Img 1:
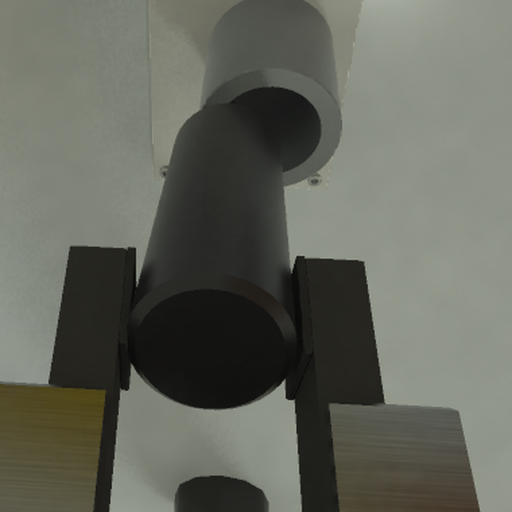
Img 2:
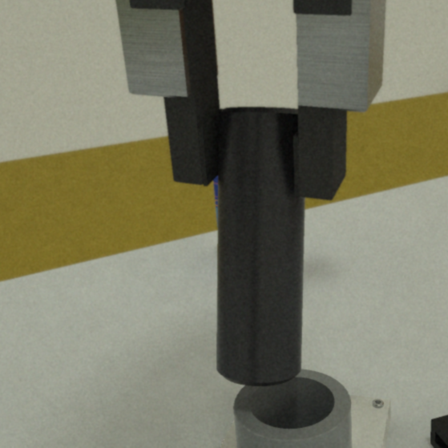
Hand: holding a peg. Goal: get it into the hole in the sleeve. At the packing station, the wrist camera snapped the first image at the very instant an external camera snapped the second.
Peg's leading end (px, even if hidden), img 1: (226, 153)
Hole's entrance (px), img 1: (268, 132)
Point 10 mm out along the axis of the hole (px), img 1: (267, 152)
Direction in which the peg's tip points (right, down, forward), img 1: [0.13, -0.53, 0.84]
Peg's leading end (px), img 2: (258, 372)
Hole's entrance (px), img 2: (292, 401)
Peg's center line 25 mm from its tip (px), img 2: (259, 305)
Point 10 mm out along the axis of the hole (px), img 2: (290, 377)
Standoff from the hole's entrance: 11 mm
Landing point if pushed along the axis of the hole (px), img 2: (260, 397)
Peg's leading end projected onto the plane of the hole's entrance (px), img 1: (228, 131)
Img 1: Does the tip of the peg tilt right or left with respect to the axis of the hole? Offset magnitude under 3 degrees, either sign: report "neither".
neither
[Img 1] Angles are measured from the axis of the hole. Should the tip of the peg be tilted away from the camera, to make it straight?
No
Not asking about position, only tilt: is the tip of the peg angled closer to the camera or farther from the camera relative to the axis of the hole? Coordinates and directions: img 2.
Closer
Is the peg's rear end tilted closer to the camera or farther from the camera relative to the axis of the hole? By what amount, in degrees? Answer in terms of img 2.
13 degrees farther
